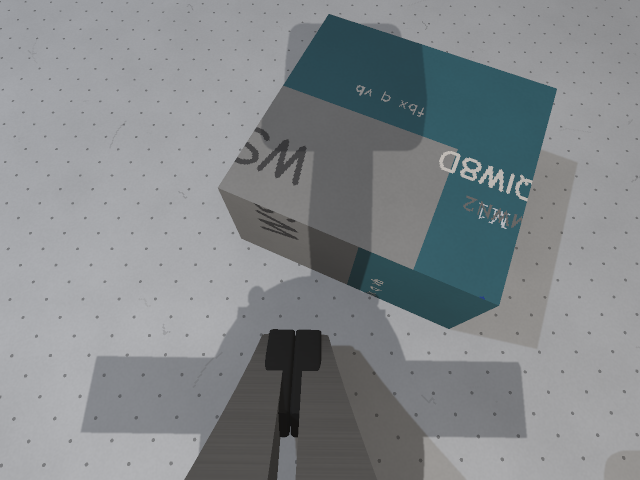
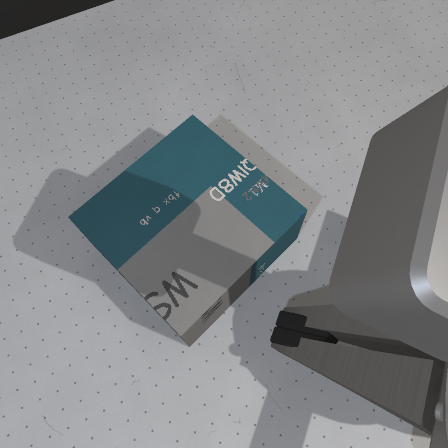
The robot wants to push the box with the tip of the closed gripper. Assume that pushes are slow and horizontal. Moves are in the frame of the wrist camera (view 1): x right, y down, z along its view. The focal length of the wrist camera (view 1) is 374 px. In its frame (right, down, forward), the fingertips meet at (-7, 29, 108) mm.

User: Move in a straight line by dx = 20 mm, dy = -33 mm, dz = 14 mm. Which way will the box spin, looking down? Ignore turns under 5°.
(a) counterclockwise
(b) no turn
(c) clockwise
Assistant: b

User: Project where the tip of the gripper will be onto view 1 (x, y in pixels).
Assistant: (358, 228)

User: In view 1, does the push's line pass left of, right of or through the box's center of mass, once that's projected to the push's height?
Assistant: Through it
